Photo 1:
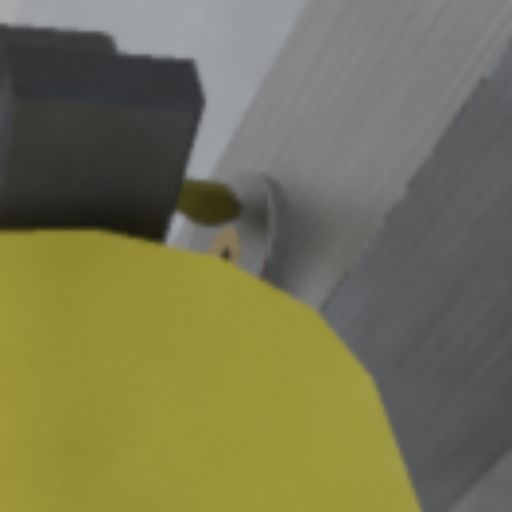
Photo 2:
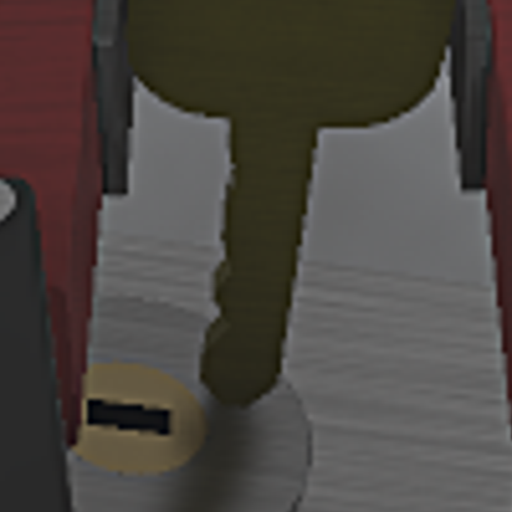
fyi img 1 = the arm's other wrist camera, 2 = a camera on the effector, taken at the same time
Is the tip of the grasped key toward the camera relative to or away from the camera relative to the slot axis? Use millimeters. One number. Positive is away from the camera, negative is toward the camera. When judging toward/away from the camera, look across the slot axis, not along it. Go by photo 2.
5

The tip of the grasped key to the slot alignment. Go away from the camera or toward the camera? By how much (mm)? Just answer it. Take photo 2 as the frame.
5 mm toward

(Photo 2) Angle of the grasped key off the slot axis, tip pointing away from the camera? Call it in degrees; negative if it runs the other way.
6

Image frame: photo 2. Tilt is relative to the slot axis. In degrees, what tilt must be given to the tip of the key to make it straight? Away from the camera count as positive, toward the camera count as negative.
-6°

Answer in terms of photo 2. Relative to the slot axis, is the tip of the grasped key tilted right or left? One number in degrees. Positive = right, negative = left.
4

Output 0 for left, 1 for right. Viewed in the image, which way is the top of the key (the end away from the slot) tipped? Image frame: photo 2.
0
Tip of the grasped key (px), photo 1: (238, 208)
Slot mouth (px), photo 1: (219, 267)
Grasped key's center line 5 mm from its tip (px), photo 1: (205, 204)
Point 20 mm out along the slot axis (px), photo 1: (91, 234)
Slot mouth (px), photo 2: (128, 417)
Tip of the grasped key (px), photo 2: (234, 395)
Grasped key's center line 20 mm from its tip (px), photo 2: (260, 212)
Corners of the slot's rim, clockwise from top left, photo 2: (87, 398), (171, 410), (170, 436), (85, 424)
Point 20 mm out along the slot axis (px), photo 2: (170, 219)
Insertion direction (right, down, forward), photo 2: [-0.13, 0.74, 0.66]
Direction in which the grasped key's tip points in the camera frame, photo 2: [-0.04, 0.69, 0.72]
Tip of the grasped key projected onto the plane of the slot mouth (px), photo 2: (234, 398)
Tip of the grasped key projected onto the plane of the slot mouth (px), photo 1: (240, 209)
